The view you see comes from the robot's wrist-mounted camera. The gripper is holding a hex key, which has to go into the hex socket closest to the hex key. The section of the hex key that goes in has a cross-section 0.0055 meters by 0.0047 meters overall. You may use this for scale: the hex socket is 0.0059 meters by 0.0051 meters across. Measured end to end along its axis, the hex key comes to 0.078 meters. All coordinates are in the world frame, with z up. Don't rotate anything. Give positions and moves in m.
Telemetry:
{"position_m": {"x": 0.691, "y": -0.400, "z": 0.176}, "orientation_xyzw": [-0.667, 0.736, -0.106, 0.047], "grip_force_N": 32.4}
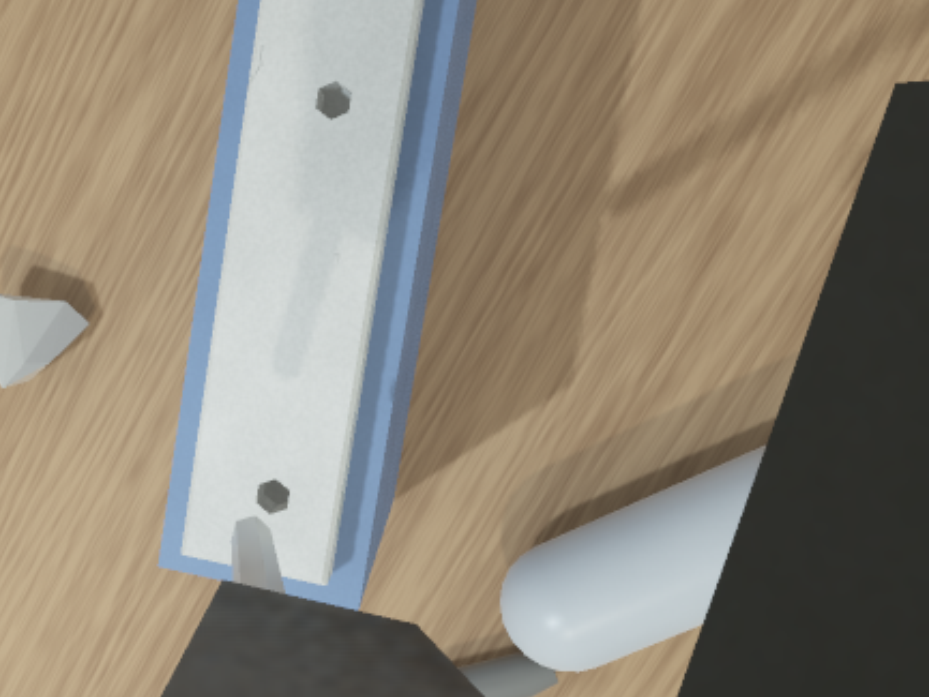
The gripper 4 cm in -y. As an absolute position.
{"x": 0.691, "y": -0.440, "z": 0.176}
